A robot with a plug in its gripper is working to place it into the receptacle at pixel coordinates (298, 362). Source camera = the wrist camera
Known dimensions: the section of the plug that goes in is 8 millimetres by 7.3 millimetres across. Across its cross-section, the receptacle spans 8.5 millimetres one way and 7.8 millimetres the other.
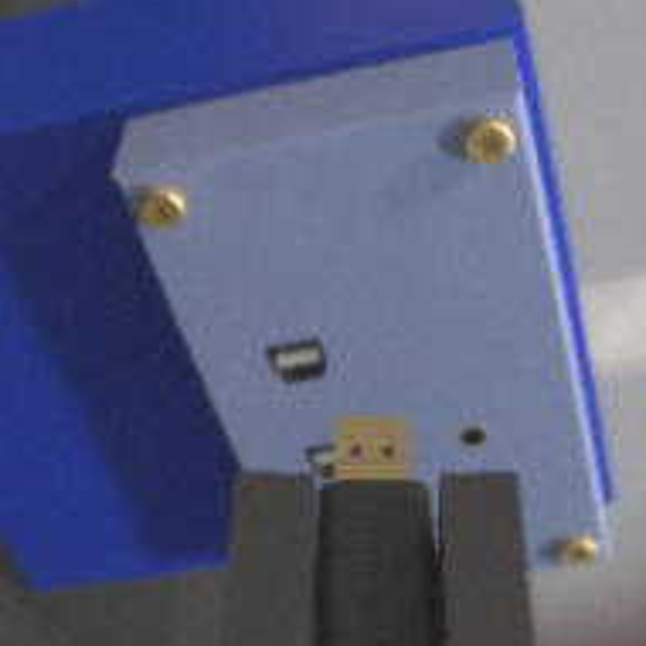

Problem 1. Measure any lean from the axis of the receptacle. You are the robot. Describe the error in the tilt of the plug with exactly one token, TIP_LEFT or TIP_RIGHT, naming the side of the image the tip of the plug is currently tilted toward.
TIP_LEFT
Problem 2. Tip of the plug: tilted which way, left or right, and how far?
2° to the left
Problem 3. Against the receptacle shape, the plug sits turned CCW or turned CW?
CW
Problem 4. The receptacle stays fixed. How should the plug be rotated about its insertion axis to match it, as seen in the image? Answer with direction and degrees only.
counterclockwise 14 degrees
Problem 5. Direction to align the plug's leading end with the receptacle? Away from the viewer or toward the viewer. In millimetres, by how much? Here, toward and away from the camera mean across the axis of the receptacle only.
away, 24.0 mm
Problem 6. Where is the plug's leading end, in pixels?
(371, 436)
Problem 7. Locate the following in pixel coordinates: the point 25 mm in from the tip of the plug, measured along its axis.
(377, 616)
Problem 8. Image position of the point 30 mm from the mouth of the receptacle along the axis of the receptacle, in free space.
(287, 514)
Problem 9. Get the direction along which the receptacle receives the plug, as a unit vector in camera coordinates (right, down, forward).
[0.00, -0.61, 0.80]
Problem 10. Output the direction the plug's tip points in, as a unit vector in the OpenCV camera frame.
[-0.03, -0.63, 0.78]
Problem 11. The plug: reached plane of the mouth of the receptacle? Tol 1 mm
no
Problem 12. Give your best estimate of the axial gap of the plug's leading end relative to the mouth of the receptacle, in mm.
39.1 mm
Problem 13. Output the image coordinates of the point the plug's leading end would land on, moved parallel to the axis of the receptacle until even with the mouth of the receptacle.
(372, 232)
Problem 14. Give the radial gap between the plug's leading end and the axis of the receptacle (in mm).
25.9 mm
